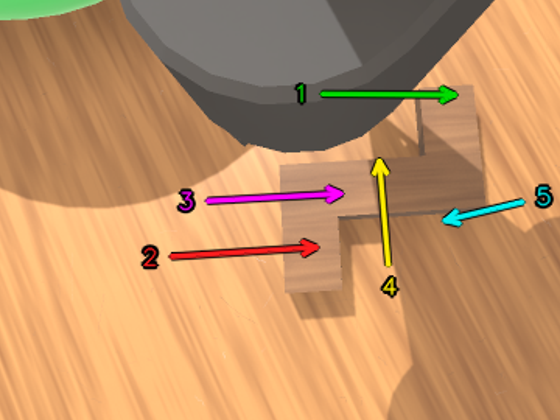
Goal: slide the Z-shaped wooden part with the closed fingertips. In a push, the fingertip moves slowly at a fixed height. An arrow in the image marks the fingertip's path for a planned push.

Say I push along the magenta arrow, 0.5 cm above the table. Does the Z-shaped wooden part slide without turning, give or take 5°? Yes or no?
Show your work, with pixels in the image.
The push goes from (208, 200) to (340, 193).
In the image, it goes mostly right.
The center of mass is at (380, 188).
The push's line passes through the center of mass.
Pushing right, through the center of mass, slides it with almost no turn.
Answer: Yes
